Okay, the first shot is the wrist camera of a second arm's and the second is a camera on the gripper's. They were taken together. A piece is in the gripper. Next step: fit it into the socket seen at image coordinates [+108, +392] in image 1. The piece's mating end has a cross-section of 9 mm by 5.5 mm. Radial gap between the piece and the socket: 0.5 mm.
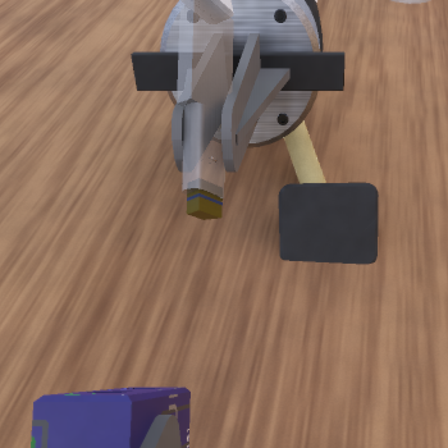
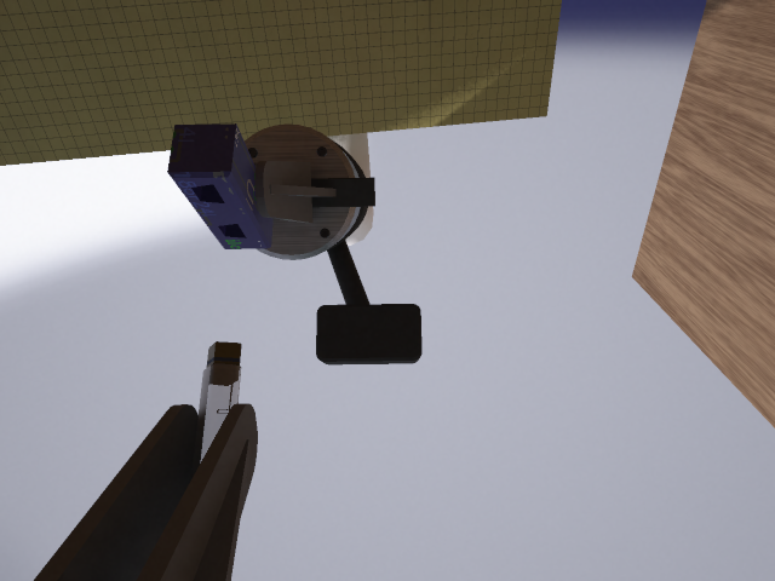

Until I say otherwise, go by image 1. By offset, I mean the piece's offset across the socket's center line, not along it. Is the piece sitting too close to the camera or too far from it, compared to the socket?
Too far
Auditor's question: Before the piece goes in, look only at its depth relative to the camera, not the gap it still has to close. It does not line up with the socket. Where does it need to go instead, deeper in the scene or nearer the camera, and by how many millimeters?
Nearer the camera, 26.8 mm
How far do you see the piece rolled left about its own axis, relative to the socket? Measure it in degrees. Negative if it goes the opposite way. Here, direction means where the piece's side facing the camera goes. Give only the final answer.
32
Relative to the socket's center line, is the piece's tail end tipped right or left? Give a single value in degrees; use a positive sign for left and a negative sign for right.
0
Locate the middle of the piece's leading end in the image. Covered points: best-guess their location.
(202, 215)
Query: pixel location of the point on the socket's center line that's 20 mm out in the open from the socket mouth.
(113, 291)
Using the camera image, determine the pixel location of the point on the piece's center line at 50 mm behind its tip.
(207, 39)
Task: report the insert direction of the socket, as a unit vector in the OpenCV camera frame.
[0.00, 0.99, -0.12]
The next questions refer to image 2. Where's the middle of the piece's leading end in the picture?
(224, 345)
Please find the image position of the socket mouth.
(231, 231)
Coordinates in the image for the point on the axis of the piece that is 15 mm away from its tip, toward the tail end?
(217, 412)
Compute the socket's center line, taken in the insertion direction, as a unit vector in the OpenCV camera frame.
[-0.01, -0.94, 0.34]
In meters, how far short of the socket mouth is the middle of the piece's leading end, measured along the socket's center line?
0.0448 m
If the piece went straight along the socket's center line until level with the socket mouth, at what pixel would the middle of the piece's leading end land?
(241, 177)
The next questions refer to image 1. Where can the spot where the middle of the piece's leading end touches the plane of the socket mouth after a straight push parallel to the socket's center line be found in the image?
(198, 387)
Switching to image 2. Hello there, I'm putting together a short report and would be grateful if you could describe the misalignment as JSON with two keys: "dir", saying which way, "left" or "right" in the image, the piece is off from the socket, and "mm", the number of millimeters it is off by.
{"dir": "right", "mm": 1.0}
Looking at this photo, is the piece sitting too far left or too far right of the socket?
It's sitting too far right.
